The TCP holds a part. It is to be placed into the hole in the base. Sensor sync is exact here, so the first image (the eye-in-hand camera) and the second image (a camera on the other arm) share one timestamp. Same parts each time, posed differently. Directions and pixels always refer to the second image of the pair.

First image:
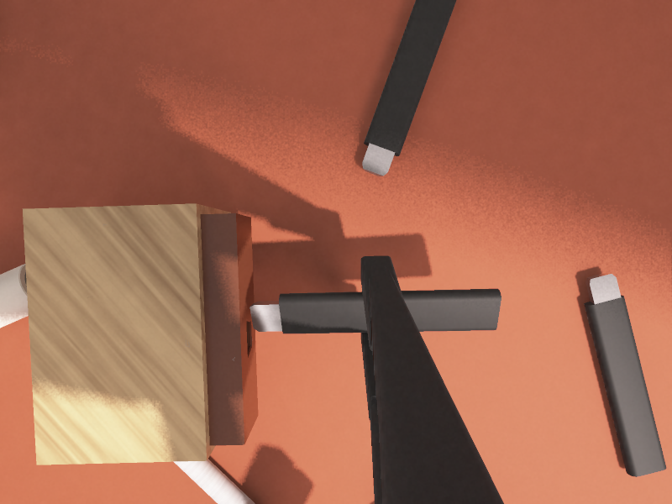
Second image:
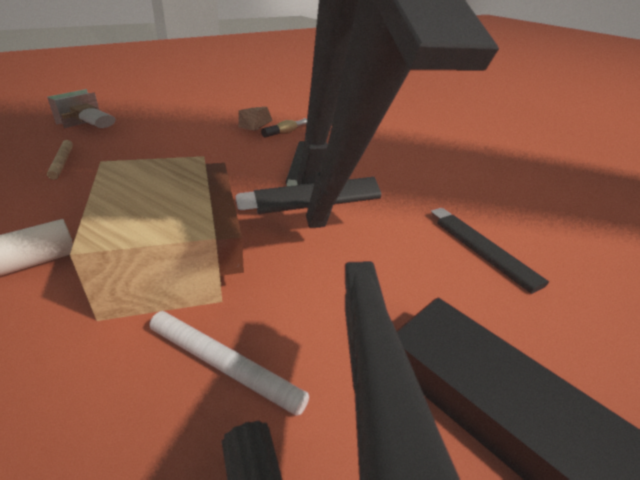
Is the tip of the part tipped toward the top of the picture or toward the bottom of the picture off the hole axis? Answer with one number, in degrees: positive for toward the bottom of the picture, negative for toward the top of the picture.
2
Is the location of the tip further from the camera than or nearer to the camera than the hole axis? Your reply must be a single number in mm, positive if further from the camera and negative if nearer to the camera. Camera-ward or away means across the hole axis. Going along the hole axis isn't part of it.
4.4
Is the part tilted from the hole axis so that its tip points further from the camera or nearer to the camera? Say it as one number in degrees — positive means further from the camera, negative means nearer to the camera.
1

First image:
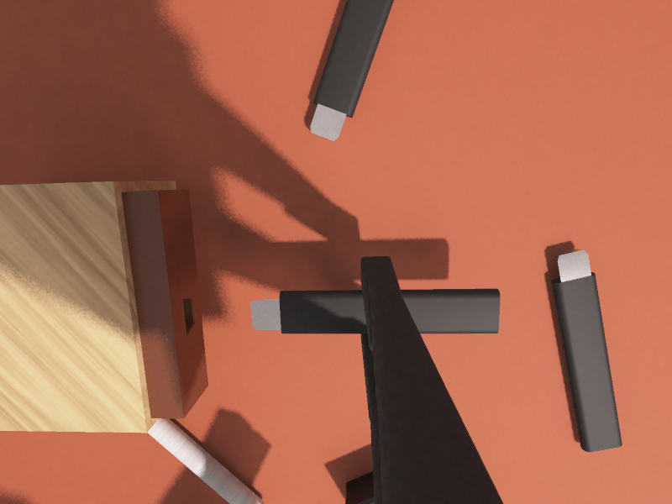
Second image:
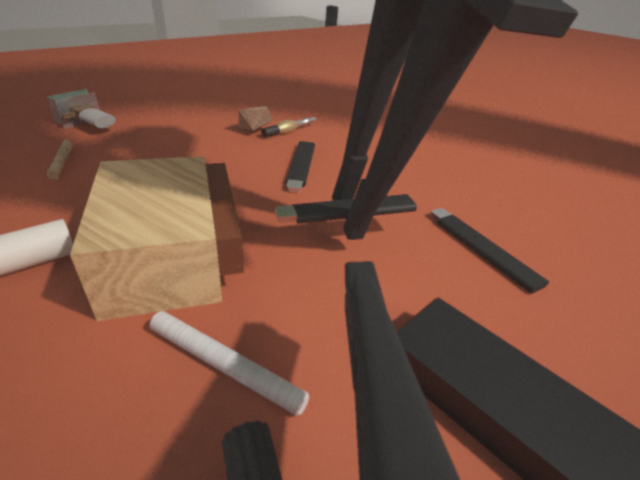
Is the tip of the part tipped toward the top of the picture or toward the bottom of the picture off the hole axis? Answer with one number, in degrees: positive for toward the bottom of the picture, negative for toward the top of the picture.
0
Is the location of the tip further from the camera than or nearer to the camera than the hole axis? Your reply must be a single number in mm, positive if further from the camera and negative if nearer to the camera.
0.2
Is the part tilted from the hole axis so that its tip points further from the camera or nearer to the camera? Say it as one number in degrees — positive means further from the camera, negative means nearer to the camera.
0

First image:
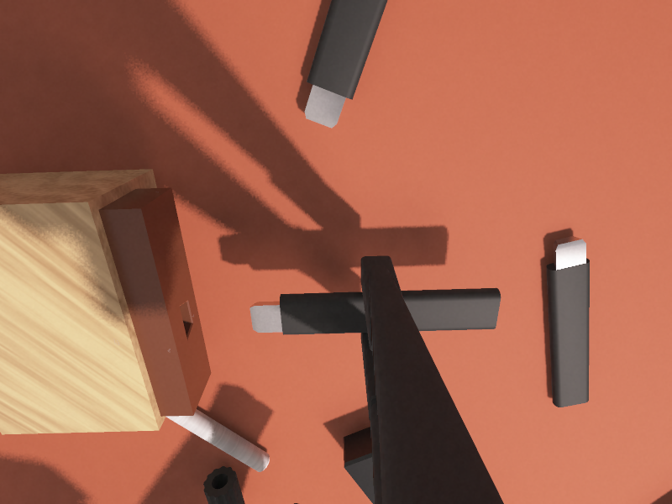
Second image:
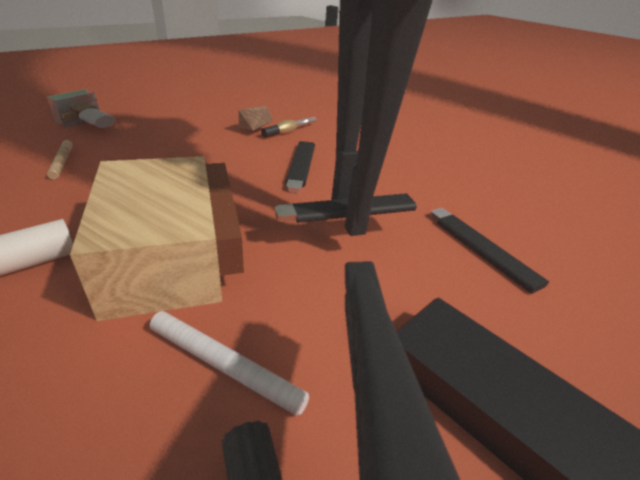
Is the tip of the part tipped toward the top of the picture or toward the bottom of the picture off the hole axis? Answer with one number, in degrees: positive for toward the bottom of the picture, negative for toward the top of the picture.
0
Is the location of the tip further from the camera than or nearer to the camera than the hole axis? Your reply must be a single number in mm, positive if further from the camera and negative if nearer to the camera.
0.0
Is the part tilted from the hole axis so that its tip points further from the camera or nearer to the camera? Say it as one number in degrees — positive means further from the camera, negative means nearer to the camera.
0

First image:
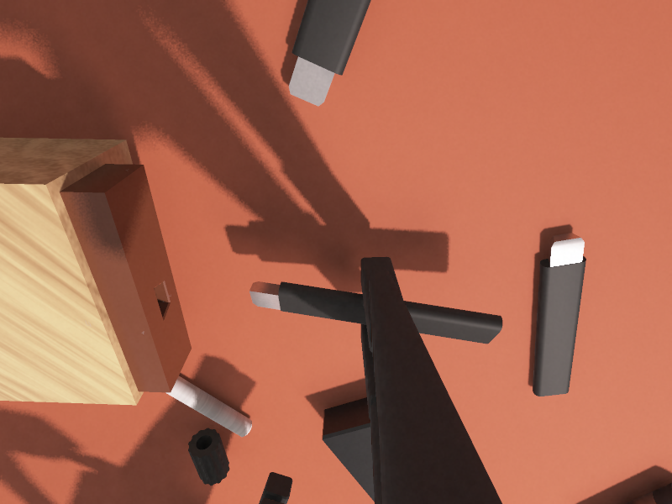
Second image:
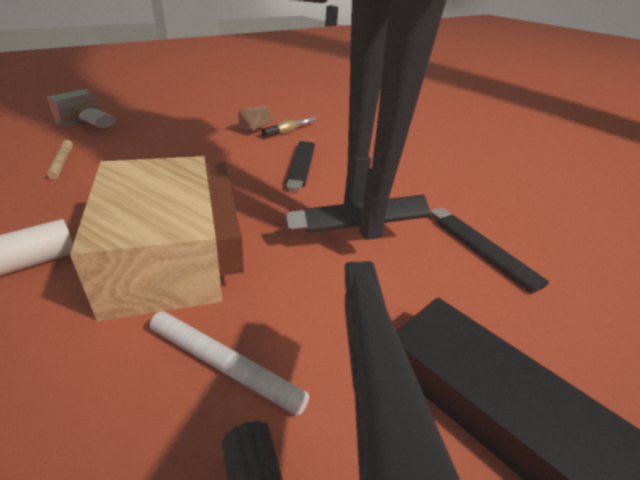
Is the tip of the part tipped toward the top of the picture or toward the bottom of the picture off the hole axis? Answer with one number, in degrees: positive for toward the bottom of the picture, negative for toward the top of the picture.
1
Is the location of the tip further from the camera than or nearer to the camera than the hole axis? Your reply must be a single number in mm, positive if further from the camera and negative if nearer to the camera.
2.2
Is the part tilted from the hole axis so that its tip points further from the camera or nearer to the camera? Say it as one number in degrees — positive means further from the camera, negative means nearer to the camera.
7

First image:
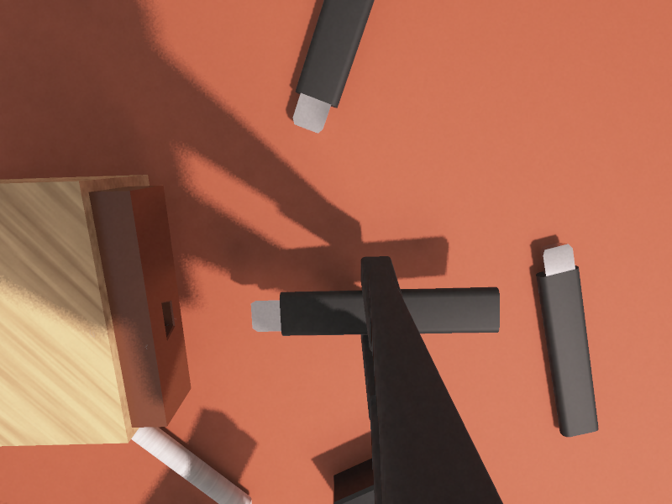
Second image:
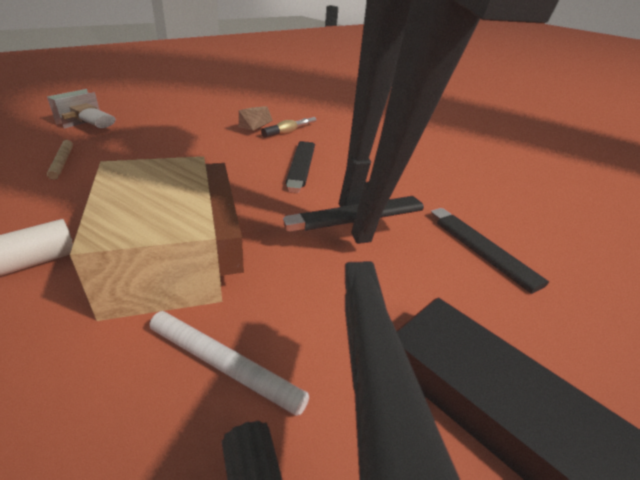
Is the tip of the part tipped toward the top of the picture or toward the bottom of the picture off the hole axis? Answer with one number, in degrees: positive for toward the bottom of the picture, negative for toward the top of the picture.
3
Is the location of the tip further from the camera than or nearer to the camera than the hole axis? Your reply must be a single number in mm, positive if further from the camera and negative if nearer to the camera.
1.3
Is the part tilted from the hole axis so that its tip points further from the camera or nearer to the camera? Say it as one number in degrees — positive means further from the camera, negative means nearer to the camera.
1
